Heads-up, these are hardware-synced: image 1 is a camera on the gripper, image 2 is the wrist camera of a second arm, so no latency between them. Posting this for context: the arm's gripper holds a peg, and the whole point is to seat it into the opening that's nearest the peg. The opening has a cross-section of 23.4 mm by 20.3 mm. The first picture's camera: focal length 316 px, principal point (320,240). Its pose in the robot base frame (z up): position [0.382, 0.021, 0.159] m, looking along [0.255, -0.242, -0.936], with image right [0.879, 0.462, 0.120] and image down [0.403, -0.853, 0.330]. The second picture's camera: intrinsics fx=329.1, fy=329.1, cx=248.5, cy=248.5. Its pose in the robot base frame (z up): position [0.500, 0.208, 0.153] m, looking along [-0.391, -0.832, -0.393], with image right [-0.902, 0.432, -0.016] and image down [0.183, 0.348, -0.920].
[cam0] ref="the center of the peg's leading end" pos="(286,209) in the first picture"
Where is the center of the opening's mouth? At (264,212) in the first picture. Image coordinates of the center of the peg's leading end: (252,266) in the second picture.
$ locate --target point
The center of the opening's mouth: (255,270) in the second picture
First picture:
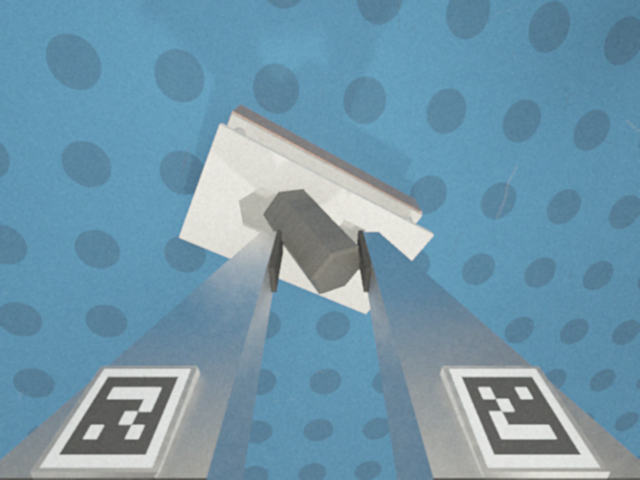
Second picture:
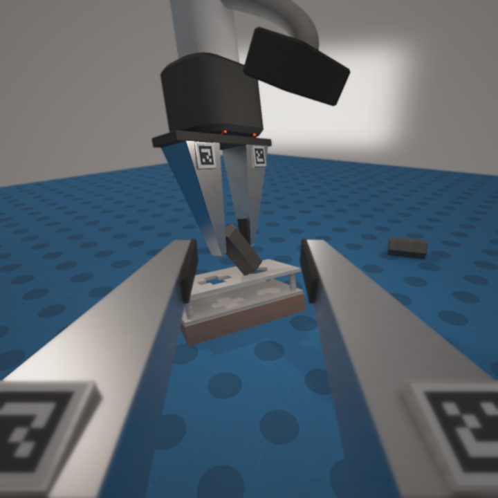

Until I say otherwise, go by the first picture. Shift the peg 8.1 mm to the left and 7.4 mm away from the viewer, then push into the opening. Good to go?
No. Tilt the peg's rear end 34° to the left, pivoting on its tip. Turn it 18° clockwise, as seen from its rear end. Then make that move, and push it straight in.
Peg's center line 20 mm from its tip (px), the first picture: (312,239)
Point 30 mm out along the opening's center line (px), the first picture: (251,253)
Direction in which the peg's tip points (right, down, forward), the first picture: [-0.52, -0.60, 0.60]
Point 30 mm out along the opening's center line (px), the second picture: (251,235)
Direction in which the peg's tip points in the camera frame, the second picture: [0.56, 0.71, 0.43]
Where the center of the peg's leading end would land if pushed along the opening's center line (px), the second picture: (252,273)
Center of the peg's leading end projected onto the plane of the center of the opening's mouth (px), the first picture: (287,202)
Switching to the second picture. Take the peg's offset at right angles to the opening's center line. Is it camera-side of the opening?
Yes.
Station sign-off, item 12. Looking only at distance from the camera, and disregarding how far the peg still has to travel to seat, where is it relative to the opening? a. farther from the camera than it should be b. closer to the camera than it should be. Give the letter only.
b
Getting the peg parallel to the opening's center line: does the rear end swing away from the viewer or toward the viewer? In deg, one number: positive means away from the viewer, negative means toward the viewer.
20
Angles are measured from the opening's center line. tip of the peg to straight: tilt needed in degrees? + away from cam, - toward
-20°
